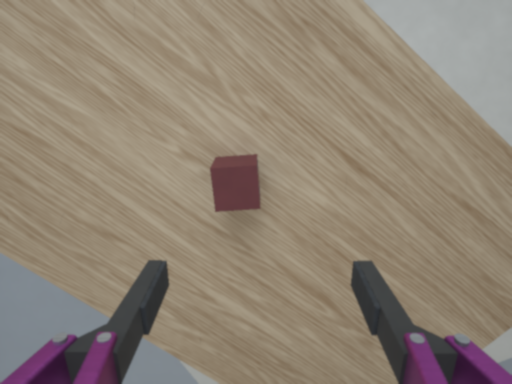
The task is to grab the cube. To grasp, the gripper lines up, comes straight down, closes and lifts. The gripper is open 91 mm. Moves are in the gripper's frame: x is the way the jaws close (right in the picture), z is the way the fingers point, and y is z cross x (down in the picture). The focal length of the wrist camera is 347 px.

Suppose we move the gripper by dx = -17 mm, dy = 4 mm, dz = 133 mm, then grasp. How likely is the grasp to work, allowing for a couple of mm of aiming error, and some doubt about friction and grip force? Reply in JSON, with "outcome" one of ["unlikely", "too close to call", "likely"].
{"outcome": "likely"}
